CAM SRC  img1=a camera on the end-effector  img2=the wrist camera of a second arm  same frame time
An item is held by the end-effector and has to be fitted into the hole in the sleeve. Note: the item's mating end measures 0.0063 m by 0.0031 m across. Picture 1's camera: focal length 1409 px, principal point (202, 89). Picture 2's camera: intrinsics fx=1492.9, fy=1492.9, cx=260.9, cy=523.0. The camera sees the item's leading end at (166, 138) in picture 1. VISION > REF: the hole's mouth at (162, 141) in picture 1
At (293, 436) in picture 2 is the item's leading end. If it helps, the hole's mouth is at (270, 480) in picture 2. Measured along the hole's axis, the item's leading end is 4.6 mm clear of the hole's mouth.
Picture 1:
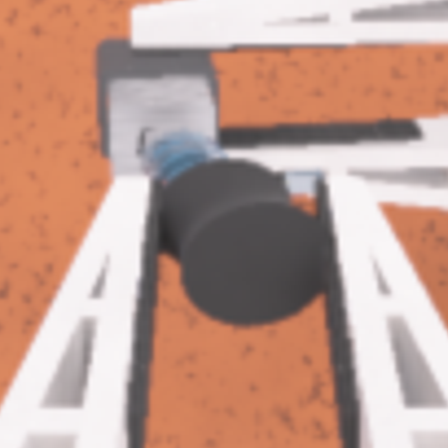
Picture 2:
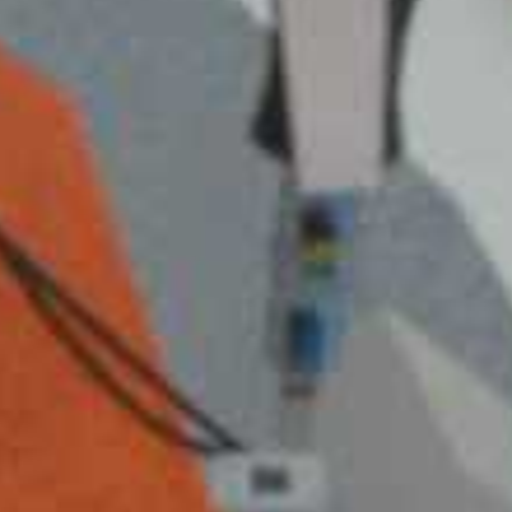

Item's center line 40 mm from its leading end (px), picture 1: (249, 251)
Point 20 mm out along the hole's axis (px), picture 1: (173, 205)
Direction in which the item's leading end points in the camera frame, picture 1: [-0.23, -0.25, 0.94]
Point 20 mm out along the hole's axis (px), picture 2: (270, 277)
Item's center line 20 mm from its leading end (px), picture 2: (315, 239)
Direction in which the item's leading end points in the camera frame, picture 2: [-0.09, 0.83, 0.55]
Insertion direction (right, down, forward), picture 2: [0.00, 0.91, 0.42]
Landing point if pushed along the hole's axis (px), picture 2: (292, 480)
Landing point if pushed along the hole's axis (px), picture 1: (163, 125)

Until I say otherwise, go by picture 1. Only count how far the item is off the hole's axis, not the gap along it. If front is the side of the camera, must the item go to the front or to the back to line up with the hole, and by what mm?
To the back, 2.1 mm.

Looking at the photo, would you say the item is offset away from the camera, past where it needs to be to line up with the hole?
No

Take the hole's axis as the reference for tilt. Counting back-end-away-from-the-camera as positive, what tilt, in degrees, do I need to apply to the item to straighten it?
4 degrees

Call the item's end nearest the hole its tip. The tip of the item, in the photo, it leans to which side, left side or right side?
left
